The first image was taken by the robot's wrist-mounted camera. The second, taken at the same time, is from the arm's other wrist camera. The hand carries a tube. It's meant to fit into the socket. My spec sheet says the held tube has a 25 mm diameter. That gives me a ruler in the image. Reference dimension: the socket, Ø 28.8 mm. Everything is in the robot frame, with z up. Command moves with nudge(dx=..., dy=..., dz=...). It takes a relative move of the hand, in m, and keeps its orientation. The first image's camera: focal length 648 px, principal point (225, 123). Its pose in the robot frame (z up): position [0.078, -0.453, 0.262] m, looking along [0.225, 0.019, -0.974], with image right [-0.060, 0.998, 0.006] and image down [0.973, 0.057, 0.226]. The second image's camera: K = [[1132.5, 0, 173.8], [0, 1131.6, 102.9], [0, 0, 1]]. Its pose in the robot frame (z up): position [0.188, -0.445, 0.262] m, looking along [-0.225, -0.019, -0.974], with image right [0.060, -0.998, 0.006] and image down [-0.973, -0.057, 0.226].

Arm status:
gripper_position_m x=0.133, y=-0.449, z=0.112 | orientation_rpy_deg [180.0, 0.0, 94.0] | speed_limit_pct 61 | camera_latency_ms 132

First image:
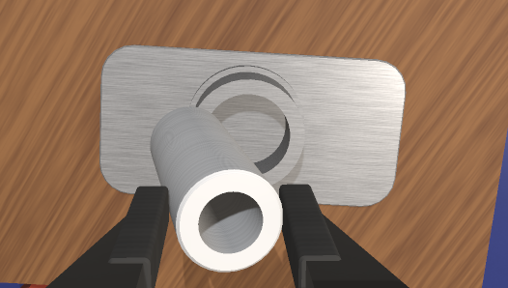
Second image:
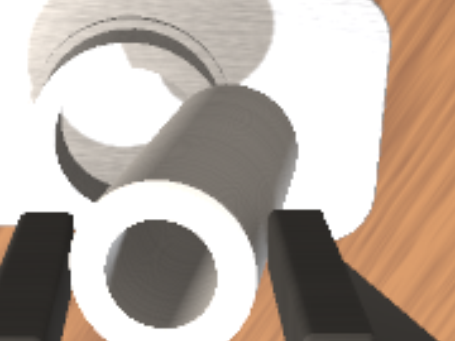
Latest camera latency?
132 ms
